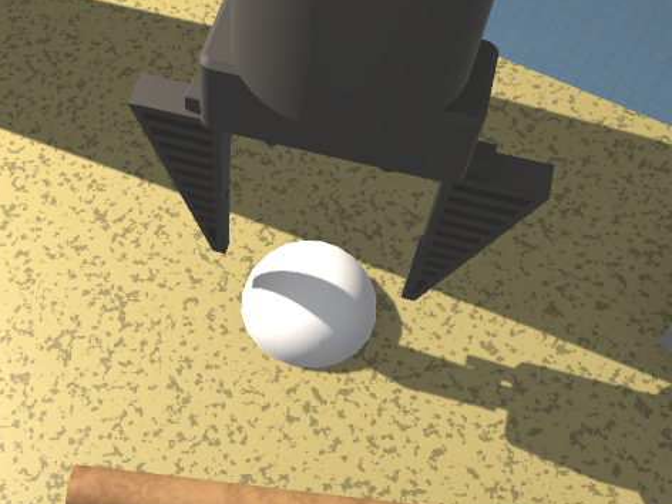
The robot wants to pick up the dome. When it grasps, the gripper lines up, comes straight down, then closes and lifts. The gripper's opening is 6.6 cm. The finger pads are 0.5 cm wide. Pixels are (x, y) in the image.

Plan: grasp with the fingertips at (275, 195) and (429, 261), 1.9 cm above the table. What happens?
The fingers miss it, and close on air.
